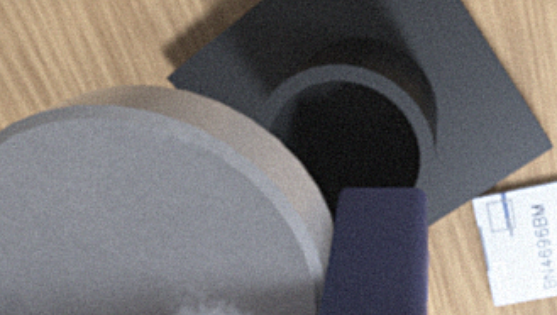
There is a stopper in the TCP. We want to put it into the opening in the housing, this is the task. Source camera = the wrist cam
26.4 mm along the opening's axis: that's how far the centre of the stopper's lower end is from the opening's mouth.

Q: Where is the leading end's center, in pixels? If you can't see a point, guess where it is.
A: (223, 194)

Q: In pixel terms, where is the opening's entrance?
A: (343, 158)

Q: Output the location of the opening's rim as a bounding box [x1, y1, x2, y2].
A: [266, 80, 420, 228]

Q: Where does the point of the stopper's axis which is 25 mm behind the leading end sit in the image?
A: (148, 279)

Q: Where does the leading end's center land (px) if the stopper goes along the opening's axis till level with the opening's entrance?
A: (269, 140)

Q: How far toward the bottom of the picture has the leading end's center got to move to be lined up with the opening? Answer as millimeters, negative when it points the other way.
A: 3.4
